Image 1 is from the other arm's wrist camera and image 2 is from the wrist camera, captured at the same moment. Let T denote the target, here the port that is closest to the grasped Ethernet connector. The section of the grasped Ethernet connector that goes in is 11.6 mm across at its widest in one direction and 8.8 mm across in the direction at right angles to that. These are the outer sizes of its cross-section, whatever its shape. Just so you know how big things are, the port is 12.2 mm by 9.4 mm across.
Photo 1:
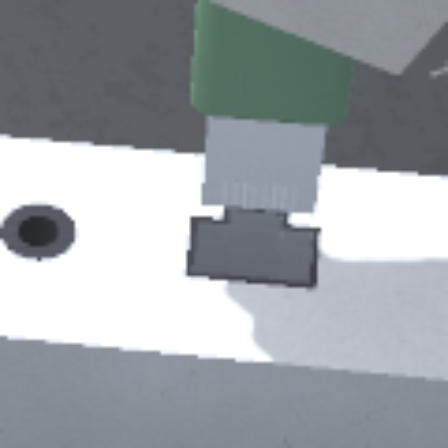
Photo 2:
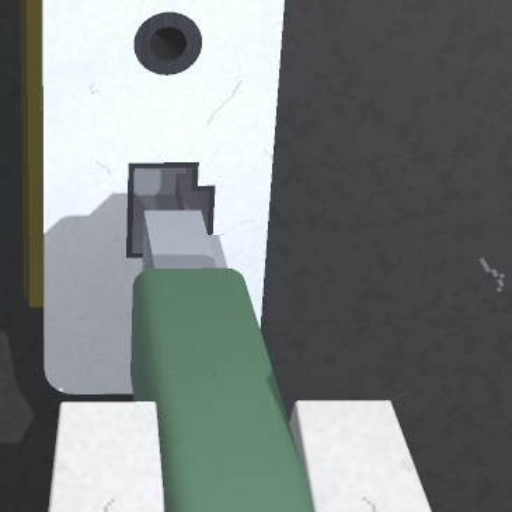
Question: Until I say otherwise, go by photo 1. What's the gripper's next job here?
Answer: It's lined up and straight, so guide it straight in.
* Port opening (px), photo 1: x=253, y=252
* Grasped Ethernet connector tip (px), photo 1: x=259, y=187
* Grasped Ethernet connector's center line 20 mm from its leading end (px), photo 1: x=274, y=44
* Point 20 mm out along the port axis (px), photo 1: x=268, y=117
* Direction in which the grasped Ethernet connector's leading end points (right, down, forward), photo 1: [0.02, 0.61, 0.79]
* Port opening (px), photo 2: x=161, y=210
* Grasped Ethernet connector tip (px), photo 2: x=170, y=252
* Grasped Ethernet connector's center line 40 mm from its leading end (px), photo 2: x=222, y=495
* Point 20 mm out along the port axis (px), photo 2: x=180, y=302
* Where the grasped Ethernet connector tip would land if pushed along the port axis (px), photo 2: x=162, y=210
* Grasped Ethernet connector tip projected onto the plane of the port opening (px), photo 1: x=252, y=251
